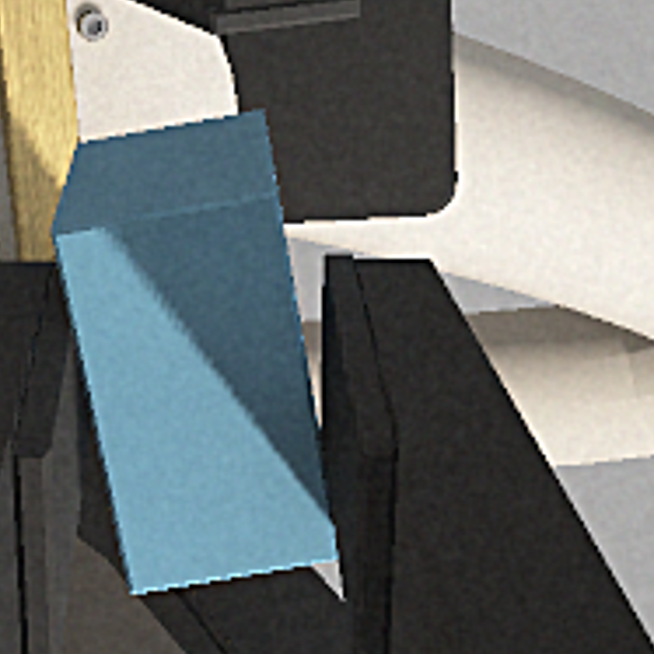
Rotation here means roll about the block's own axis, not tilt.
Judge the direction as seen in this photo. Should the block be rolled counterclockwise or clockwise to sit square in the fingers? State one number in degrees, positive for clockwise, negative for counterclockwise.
10
